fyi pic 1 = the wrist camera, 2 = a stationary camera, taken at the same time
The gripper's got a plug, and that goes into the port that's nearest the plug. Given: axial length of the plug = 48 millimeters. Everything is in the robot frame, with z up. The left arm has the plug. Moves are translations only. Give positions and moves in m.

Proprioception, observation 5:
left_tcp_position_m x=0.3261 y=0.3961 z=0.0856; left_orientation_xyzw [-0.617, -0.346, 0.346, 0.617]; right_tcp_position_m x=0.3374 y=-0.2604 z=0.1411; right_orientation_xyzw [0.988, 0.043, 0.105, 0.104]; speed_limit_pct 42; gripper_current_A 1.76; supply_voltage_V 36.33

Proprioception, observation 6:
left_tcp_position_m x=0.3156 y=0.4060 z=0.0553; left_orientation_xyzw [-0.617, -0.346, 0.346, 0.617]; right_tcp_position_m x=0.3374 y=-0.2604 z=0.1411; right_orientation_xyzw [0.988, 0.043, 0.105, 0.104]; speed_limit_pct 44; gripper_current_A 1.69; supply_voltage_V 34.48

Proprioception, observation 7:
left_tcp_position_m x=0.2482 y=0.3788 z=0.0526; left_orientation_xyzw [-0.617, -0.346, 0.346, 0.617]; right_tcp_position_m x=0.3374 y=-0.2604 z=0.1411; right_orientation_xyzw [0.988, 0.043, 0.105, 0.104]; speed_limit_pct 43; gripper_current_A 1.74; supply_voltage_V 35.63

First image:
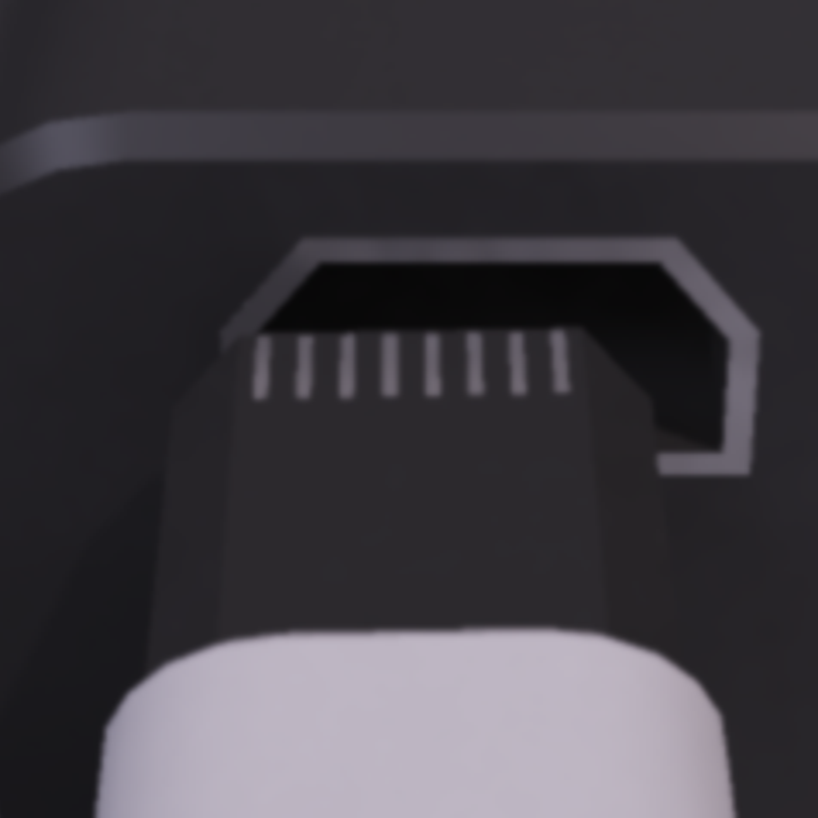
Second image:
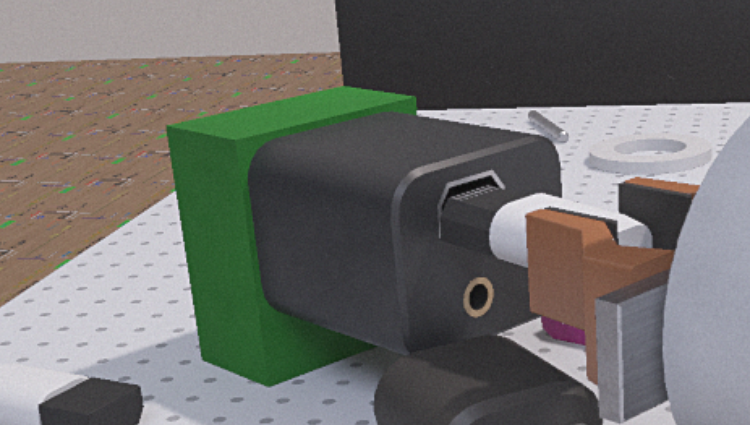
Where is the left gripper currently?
x=0.2482 y=0.3788 z=0.0526
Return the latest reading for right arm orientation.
[0.988, 0.043, 0.105, 0.104]
